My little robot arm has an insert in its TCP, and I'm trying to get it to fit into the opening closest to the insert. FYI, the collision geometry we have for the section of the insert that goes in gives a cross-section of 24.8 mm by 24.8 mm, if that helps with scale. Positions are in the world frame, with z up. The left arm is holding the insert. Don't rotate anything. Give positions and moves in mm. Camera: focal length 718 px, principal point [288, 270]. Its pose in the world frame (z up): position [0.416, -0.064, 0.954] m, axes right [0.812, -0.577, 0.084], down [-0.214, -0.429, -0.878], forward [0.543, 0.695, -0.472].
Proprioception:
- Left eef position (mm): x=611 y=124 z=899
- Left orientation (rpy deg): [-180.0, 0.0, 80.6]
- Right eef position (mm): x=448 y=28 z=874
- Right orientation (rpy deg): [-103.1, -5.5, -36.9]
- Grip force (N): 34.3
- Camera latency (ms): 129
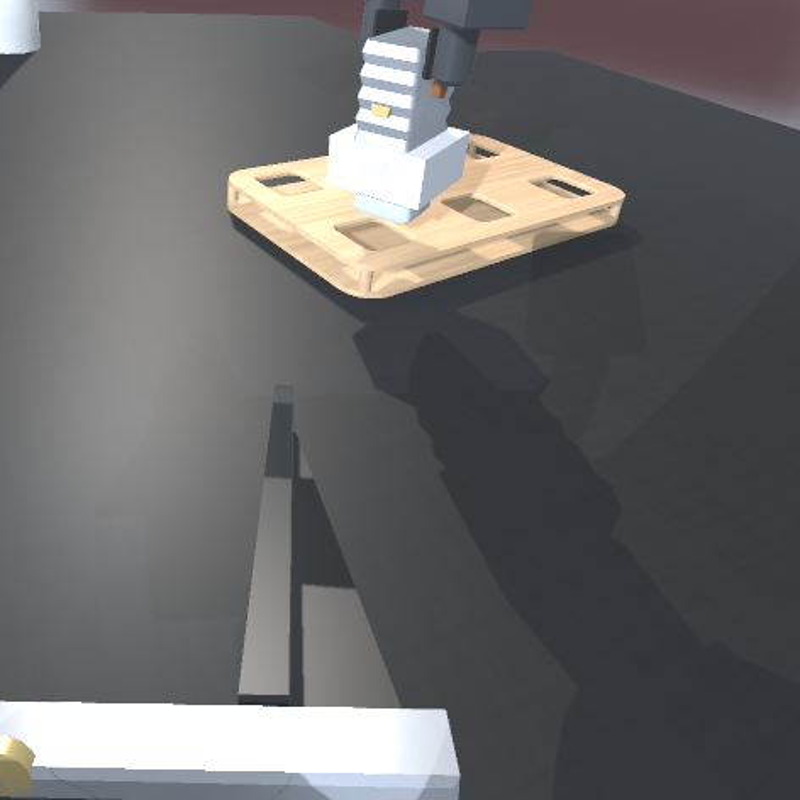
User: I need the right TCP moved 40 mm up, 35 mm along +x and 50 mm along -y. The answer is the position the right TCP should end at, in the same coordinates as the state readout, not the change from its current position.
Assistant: x=483 y=-22 z=914
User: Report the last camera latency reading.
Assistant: 129 ms
